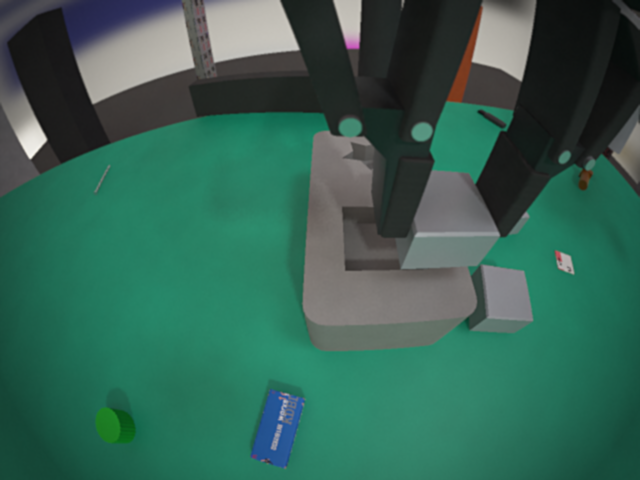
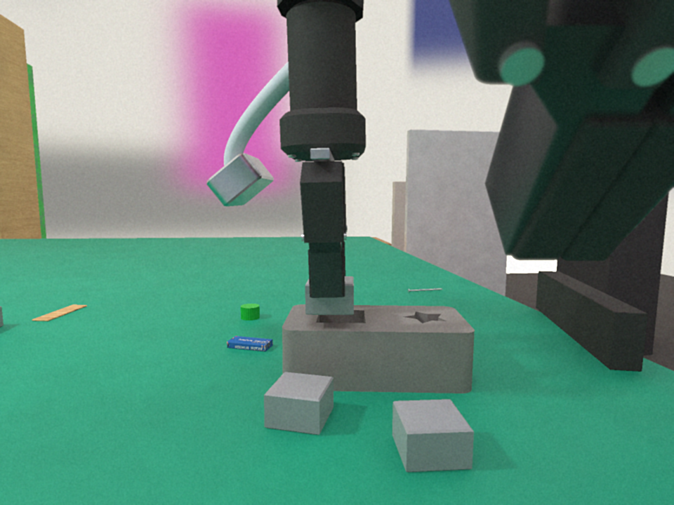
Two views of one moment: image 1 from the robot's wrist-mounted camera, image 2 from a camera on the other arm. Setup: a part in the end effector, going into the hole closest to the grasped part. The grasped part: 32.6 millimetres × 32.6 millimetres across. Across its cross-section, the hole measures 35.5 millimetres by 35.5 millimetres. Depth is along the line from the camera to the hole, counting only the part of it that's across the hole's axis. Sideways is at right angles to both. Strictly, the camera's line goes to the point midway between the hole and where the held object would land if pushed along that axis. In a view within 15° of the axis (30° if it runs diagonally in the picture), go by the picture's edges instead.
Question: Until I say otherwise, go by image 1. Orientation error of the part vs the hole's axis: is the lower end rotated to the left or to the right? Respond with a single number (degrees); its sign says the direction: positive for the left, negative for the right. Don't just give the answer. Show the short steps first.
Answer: Lower end at (431, 234)
20 mm back along its center line: (446, 200)
If it were straight, that would be at (447, 200)
The difference has a component of 0.2 px to the left
At about 2.73 px/mm, that's 0.2 / 2.73 = 0.1 mm
Its top leans asin(0.1 / 20) = 0° that way
Answer: 0
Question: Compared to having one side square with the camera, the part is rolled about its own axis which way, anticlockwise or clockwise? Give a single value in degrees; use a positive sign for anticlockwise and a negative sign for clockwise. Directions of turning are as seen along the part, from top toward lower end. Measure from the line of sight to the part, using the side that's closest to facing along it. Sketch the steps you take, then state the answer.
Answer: Across its lower end, its midline runs from (396, 235) to (463, 234)
Square to the camera, that would run from (398, 218) to (463, 251)
So it's rolled about 34° anticlockwise
Answer: 34
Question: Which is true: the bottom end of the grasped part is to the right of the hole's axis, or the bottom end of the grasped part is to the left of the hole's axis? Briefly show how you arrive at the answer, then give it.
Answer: Lower end at (431, 234), hole at (383, 235)
Gap along the axis ≈ 10.0 mm
Pushed straight in, it lands at (424, 248)
Its miss has a component of 43.3 px to the right
Scale that way ≈ 2.24 px/mm
Offset = 43.3 / 2.24 = 19.3 mm
Answer: Right
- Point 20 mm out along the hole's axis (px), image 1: (391, 203)
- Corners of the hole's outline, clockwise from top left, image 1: (341, 206), (412, 207), (429, 269), (344, 270)
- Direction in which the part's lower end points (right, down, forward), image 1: [0.01, 0.62, 0.79]
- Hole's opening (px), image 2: (341, 316)
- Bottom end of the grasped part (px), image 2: (330, 309)
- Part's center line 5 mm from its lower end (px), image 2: (330, 302)
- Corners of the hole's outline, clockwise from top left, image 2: (319, 309), (364, 310), (365, 323), (316, 322)
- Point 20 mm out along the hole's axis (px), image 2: (341, 290)
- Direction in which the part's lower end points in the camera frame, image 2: [0.00, 0.99, 0.12]
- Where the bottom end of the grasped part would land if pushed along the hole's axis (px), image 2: (330, 322)
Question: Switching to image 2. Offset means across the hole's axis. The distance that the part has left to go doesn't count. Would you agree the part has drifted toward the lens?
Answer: Yes
